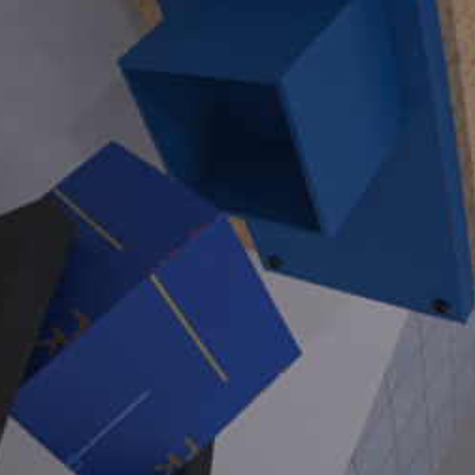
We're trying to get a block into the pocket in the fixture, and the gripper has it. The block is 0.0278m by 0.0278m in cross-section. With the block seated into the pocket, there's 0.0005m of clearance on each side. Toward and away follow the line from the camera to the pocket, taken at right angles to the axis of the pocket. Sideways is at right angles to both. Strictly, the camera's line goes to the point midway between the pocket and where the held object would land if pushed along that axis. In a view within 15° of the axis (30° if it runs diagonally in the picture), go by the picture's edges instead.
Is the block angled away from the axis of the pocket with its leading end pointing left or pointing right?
Right
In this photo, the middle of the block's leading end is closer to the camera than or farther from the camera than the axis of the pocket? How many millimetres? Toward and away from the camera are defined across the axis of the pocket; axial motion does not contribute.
Closer, 6 mm
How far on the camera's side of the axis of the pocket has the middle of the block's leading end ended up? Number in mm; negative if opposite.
+6
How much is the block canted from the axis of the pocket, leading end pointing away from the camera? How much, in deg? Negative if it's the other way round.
-15
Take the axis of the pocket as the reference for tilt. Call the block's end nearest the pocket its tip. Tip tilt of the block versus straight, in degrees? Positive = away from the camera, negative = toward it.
-15°
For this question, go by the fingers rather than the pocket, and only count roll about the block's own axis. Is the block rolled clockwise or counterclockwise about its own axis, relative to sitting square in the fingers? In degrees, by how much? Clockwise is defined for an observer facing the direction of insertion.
Clockwise, 8°
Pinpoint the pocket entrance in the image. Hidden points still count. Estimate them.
(222, 150)
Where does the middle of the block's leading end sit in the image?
(205, 246)
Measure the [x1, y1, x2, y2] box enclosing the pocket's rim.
[124, 67, 322, 233]
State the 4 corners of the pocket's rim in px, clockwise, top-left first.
(124, 67), (275, 84), (322, 233), (184, 200)
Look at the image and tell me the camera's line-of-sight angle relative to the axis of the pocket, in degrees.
57°
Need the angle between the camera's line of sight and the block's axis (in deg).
78°
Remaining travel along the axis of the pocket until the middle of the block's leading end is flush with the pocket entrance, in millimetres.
18 mm
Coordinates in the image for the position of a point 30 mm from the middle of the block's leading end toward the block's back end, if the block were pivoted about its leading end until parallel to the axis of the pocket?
(71, 421)
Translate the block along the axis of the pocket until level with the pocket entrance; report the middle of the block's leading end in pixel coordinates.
(272, 160)
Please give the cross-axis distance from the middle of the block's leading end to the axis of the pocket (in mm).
9 mm
